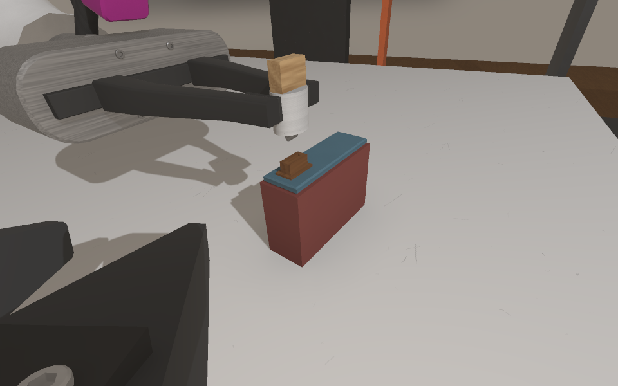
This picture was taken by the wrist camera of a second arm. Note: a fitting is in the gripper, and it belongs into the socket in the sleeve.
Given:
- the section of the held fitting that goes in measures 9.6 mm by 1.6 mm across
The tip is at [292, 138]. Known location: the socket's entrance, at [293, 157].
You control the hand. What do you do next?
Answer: Roll the fitting 2° clockwise, as seen from its top. Then push it straight in.
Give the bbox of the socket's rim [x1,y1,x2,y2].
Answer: [286, 154, 300, 161]
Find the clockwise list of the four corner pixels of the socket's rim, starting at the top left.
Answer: [286, 161], [298, 154], [300, 154], [289, 161]
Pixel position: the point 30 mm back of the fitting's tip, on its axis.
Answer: [288, 78]
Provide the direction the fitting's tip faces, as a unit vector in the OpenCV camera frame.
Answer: [0.03, 0.83, 0.56]
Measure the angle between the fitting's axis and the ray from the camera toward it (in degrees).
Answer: 67°
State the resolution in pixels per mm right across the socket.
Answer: 1.8
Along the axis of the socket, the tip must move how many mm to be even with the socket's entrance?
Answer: 11.3 mm
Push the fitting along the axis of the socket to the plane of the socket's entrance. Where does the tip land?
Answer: [293, 157]
